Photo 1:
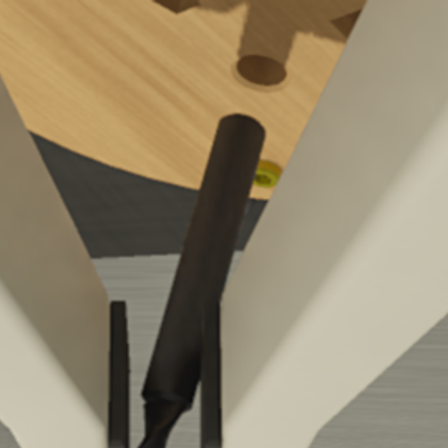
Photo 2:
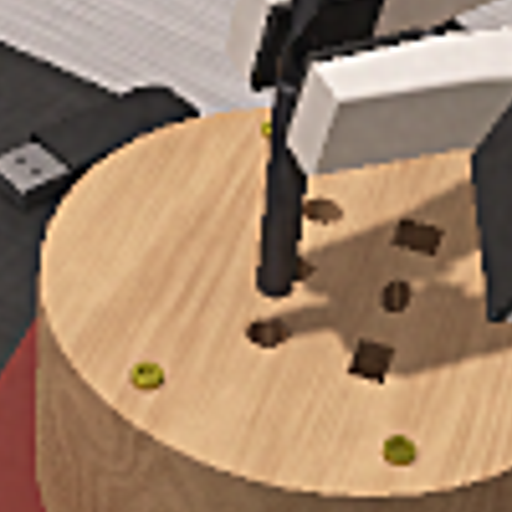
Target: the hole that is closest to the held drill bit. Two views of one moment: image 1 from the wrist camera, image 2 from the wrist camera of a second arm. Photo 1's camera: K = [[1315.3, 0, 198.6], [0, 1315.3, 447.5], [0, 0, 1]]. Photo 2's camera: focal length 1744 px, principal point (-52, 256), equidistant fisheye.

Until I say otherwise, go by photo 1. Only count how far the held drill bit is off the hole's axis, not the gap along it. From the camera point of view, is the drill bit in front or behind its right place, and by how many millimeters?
In front, 0.6 mm

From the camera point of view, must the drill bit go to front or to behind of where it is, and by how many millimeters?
To behind, 0.6 mm

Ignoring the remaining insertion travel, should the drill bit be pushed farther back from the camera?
Yes.

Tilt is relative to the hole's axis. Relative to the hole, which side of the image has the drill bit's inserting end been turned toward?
Right

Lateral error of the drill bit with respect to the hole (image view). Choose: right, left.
Left

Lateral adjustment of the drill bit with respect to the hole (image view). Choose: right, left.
Right
